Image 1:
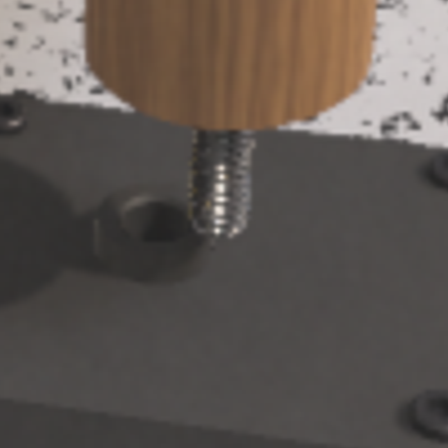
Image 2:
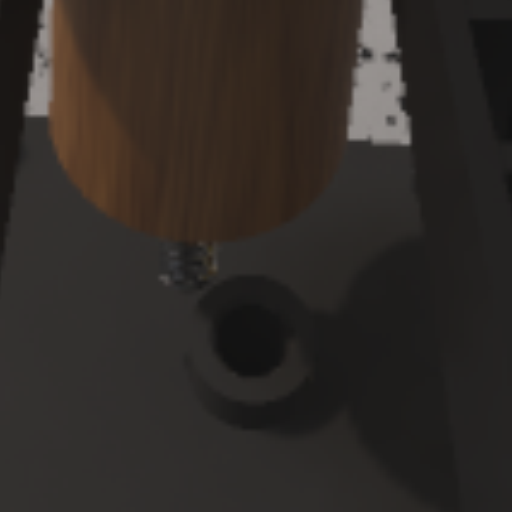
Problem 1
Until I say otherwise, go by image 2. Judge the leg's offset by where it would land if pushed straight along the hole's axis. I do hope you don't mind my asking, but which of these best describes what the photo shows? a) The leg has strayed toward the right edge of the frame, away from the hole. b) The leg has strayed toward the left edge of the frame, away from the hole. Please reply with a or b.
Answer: b
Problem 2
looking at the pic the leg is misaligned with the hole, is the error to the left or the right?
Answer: to the left
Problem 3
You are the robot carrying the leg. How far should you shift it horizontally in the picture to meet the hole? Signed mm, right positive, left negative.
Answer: +6.7 mm
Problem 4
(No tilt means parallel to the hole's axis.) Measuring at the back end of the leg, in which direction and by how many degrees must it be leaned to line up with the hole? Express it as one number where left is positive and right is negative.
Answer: +2°
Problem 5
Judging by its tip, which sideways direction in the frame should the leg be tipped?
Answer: Right
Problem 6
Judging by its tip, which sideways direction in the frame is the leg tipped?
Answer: Left
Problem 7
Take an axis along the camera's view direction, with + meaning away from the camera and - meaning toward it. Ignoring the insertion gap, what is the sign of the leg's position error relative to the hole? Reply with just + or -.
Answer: +
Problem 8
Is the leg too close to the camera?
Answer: No.
